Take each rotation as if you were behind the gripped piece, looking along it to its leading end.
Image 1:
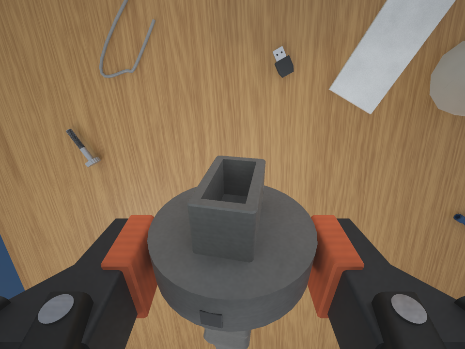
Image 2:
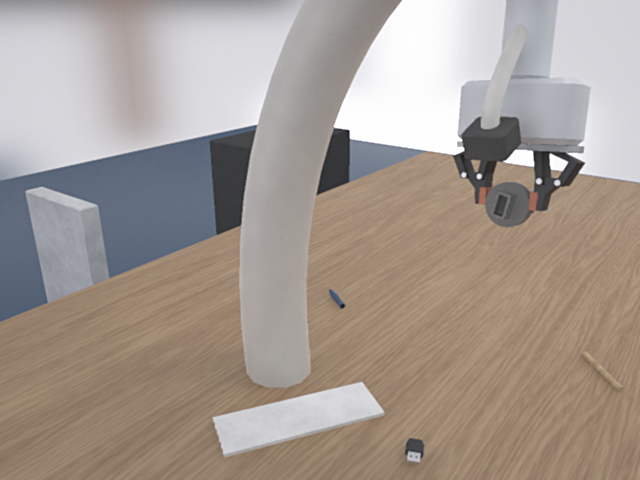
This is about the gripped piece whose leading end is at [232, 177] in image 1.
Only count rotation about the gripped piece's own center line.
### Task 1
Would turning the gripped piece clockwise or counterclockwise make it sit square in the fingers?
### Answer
Clockwise

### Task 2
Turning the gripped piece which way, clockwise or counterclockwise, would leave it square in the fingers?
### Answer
Clockwise

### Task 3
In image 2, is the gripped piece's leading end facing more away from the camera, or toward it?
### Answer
Toward
